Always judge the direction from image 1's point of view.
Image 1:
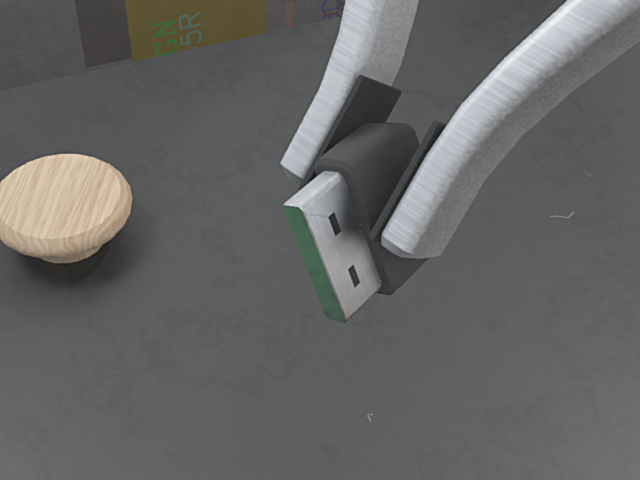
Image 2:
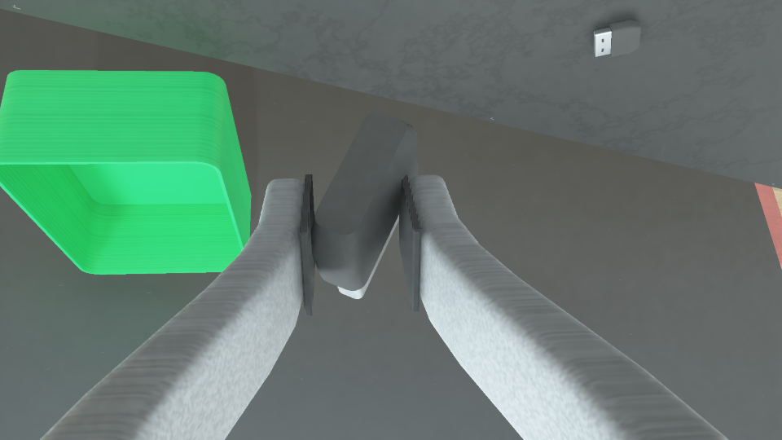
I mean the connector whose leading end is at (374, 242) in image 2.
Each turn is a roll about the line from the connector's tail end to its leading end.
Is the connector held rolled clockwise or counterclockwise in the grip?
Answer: counterclockwise
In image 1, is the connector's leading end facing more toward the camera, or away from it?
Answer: toward
